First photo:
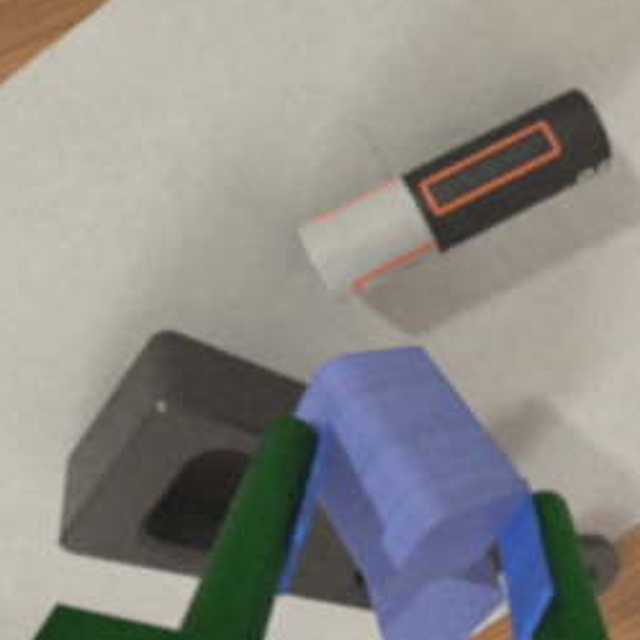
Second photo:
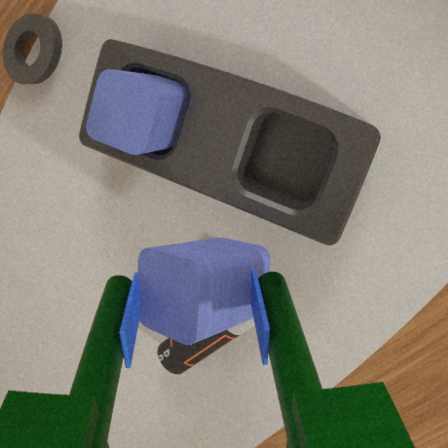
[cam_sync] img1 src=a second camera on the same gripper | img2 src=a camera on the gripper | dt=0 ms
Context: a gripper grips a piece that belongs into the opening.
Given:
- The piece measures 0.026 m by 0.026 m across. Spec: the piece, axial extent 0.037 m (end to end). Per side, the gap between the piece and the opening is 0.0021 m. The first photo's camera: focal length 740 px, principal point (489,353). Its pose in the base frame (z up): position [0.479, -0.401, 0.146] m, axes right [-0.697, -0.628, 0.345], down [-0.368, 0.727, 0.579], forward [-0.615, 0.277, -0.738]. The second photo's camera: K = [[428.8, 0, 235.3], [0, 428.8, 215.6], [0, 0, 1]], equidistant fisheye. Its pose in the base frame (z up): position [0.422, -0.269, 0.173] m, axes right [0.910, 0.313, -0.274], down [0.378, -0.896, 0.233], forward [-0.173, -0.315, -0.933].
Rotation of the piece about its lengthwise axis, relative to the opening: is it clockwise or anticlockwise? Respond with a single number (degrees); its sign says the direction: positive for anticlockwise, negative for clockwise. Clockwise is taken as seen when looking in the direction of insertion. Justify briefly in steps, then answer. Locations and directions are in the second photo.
Across its leading end, its midline runs from (234,310) to (240,241)
Matched to the opening, that would run from (226,305) to (249,244)
So it's rolled about 18° anticlockwise
Answer: 18
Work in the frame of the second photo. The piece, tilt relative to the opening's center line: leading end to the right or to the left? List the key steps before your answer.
Leading end at (237,276)
30 mm back along its center line: (181,291)
If it were straight, that would be at (210,312)
The difference has a component of 32.2 px to the left
At about 3.09 px/mm, that's 32.2 / 3.09 = 10.4 mm
Its back end leans asin(10.4 / 30) = 20° that way, so its leading end points to the right
Answer: right
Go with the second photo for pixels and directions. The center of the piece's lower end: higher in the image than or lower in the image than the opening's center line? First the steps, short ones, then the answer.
Leading end at (237,276), opening at (283,162)
Gap along the axis ≈ 7.9 mm
Pushed straight in, it lands at (243,268)
Its miss has a component of 110.0 px toward the bottom of the picture
Scale that way ≈ 2.68 px/mm
Offset = 110.0 / 2.68 = 41.0 mm
Answer: lower
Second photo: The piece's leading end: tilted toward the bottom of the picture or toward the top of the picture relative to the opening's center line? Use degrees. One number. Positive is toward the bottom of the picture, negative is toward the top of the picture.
8
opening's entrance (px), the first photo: (234,512)
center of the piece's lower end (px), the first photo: (356,396)
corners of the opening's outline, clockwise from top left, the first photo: (206,445), (329,484), (258,569), (133,542)
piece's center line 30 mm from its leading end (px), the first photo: (437,515)
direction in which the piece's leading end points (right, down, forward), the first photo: [-0.57, -0.69, 0.45]
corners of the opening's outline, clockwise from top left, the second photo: (257,106), (339,137), (308,217), (230,185)
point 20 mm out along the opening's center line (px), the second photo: (272,169)
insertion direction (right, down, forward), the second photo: [0.27, -0.23, 0.93]
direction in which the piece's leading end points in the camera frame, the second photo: [0.59, -0.05, 0.81]
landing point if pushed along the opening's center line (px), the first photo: (348,372)
